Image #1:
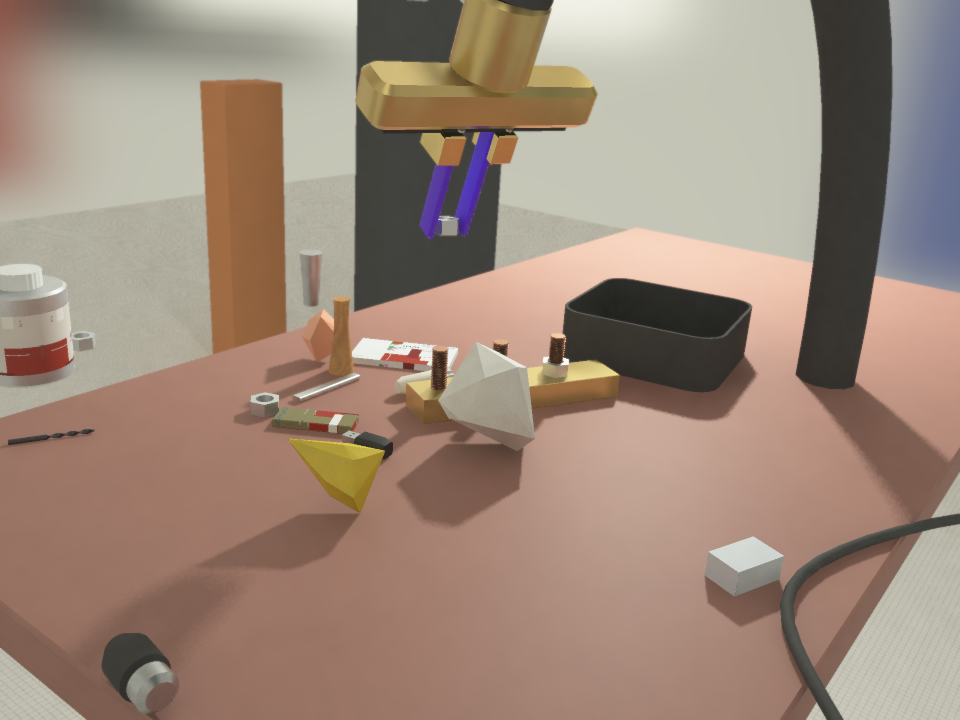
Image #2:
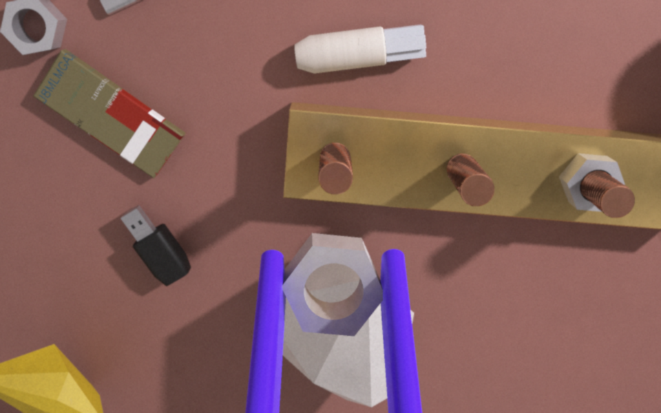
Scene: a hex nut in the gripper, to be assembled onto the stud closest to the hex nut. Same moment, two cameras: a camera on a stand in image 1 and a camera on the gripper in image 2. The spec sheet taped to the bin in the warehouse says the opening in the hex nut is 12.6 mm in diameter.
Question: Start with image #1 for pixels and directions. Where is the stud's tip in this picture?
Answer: (440, 348)

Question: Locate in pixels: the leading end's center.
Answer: (443, 233)

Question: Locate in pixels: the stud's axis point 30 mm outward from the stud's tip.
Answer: (442, 308)

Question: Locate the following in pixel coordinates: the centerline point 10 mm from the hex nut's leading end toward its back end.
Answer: (444, 218)

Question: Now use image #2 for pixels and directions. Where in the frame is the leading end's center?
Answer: (331, 276)

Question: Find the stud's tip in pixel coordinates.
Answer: (335, 178)

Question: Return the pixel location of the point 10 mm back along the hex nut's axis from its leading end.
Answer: (333, 291)

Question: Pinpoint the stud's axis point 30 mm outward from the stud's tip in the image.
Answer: (336, 204)

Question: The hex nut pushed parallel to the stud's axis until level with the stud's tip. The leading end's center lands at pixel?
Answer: (331, 178)

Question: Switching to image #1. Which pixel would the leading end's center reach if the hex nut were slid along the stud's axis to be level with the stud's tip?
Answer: (438, 348)

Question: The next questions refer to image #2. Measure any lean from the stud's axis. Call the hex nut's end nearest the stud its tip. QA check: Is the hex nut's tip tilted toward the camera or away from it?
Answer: The tip is tilted 4° away from the camera.

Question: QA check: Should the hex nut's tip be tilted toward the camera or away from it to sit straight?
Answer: The tip should be tilted 4° toward the camera.

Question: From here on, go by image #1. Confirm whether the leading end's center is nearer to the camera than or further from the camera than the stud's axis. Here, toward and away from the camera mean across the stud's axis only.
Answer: nearer
